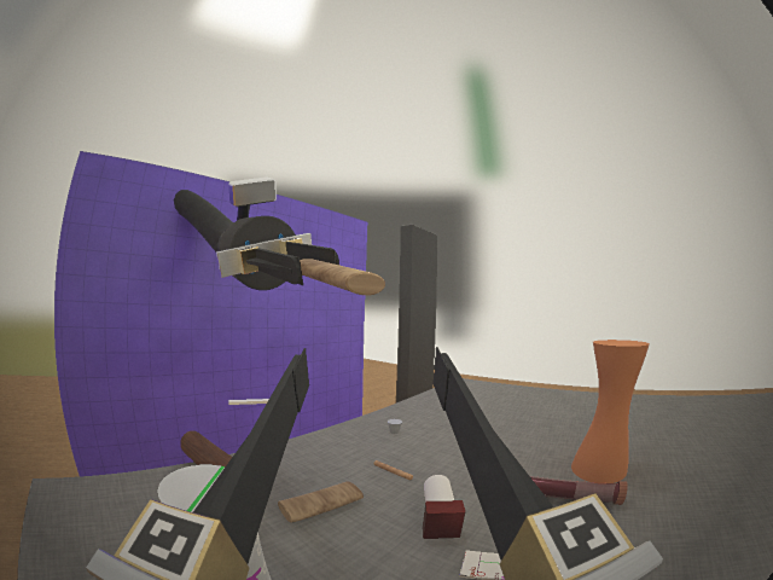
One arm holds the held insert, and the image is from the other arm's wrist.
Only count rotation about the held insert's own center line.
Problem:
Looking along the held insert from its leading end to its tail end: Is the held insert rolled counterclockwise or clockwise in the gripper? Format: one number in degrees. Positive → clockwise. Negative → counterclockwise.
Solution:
17.9
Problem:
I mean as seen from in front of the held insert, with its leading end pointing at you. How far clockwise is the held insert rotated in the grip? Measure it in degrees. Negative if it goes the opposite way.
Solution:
17.9
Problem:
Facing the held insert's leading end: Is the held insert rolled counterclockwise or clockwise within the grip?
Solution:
Clockwise
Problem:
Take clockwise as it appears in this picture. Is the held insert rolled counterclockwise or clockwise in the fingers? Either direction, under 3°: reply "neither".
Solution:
Clockwise
